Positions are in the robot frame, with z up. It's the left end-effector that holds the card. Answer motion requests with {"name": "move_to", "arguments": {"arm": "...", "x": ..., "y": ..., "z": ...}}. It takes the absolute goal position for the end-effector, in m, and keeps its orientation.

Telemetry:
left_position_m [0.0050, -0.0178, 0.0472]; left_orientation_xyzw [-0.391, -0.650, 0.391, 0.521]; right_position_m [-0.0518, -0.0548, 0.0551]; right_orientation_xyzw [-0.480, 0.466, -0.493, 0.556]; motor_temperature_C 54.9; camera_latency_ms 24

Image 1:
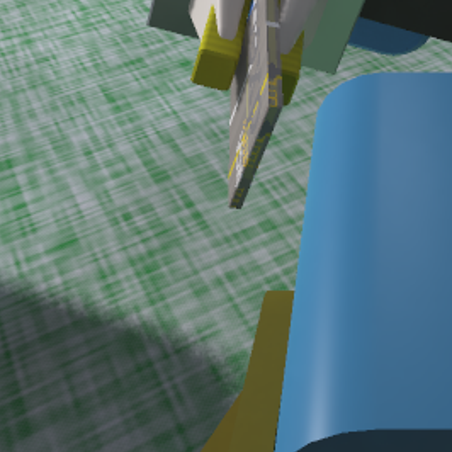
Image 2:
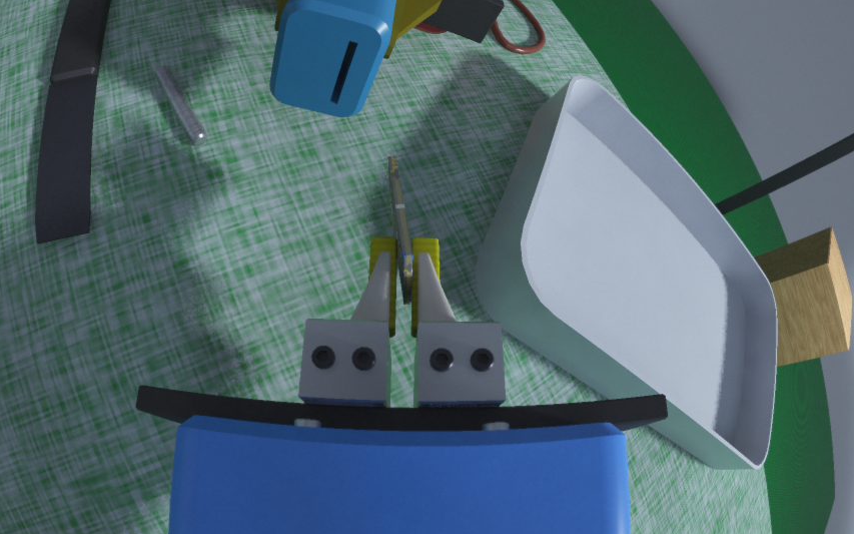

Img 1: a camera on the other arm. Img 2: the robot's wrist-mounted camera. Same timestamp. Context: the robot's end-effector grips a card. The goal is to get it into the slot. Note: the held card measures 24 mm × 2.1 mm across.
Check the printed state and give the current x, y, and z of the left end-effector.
[0.0050, -0.0178, 0.0472]
